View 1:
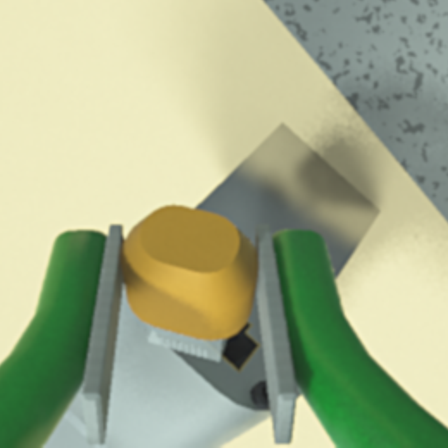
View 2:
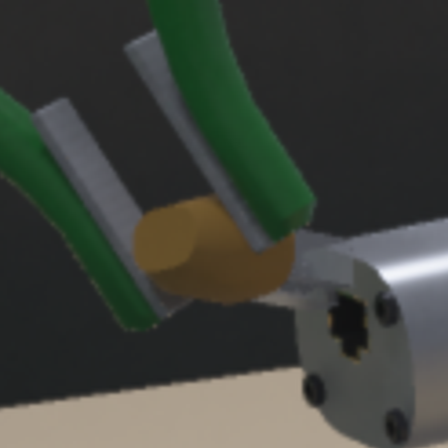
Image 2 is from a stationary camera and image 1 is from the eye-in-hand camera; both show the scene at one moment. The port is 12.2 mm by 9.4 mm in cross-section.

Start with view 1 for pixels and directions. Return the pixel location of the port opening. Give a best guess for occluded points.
(222, 334)
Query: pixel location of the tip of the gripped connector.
(189, 333)
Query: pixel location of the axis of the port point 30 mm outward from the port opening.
(325, 246)
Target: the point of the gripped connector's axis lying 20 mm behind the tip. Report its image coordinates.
(189, 280)
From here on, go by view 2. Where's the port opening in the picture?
(347, 319)
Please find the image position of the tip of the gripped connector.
(324, 270)
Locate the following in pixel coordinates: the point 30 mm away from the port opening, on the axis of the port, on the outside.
(159, 358)
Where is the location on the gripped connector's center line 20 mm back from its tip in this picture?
(226, 251)
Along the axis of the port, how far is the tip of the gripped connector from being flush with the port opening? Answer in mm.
5 mm
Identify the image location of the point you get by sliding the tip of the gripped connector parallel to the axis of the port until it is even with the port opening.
(357, 263)
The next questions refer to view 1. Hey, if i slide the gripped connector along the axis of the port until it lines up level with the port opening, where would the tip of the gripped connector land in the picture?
(174, 347)
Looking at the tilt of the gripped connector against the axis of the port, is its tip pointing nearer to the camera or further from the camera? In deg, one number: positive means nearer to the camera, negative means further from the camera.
-24
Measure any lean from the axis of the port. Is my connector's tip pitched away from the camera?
Yes.
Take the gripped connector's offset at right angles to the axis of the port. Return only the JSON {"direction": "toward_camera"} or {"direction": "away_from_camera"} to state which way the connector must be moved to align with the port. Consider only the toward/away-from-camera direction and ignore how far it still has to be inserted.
{"direction": "away_from_camera"}
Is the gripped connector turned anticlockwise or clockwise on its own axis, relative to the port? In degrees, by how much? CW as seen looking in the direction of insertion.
20° anticlockwise
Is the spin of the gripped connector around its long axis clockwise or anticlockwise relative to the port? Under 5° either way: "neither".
Anticlockwise
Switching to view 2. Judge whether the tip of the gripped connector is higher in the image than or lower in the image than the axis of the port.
Higher
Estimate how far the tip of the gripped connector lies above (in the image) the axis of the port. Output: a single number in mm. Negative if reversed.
+7
